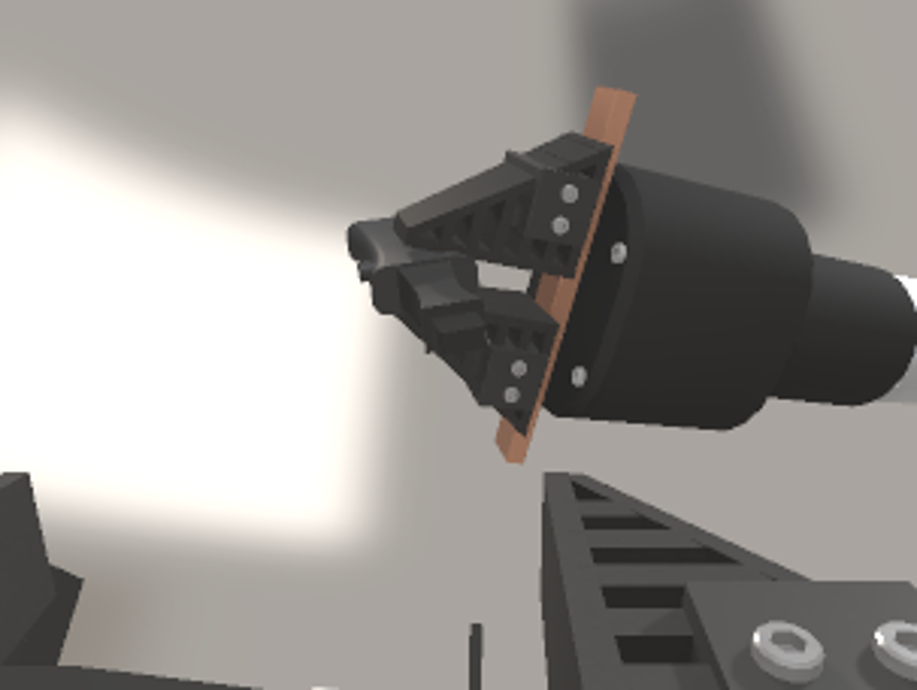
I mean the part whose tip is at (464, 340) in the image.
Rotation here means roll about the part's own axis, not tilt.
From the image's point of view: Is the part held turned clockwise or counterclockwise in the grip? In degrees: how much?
Counterclockwise, 18°

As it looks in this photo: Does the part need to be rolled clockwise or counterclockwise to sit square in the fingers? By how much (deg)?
Clockwise, 18°
